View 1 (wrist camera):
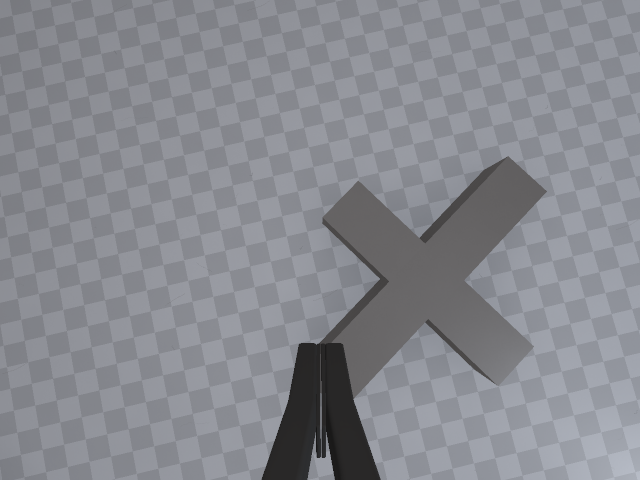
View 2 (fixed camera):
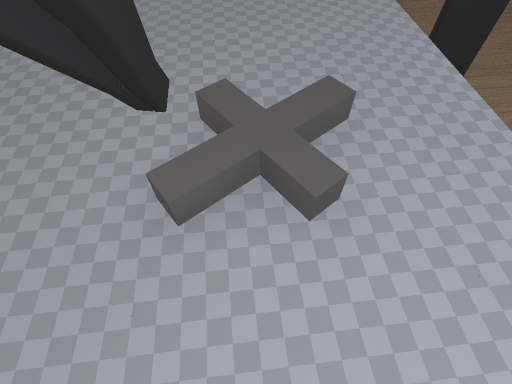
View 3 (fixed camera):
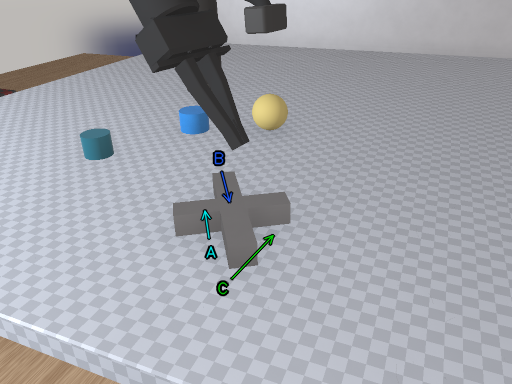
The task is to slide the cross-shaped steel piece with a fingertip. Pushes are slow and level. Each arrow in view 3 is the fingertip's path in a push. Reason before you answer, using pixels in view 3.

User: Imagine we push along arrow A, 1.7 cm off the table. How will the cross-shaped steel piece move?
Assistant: Center of mass: [232, 213]
Path: [209, 238] to [204, 211]
Looking along the push, its line passes 2.9 cm left of the center of mass.
Pushing on the left turns it clockwise.
Answer: It slides, and turns clockwise by about 25° (seen from above).
